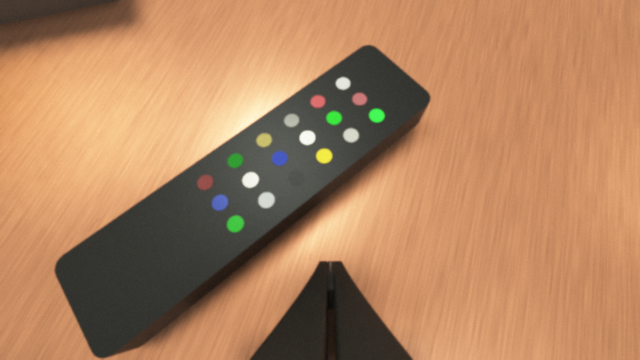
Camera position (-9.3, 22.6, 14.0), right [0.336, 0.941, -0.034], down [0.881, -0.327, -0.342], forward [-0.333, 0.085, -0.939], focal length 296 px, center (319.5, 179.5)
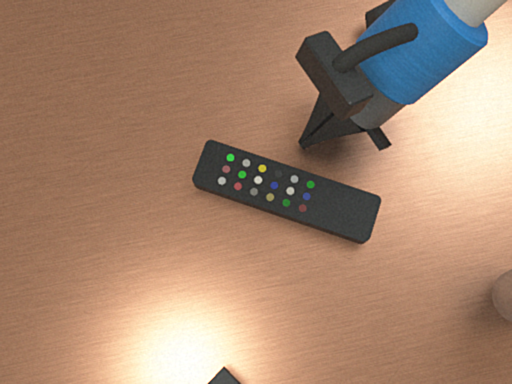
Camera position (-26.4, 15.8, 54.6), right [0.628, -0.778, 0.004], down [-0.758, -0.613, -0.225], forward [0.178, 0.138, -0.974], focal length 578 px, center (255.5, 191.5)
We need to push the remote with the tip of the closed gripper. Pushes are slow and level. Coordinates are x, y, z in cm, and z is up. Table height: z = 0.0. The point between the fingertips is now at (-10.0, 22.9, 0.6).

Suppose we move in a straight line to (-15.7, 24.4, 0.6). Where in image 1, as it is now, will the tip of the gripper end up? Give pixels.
(320, 147)

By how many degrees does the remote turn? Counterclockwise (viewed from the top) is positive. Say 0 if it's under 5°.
16

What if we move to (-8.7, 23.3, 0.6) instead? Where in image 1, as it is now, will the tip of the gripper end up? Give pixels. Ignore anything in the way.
(350, 296)

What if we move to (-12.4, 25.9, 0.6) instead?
(373, 196)

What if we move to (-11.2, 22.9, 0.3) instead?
(321, 243)
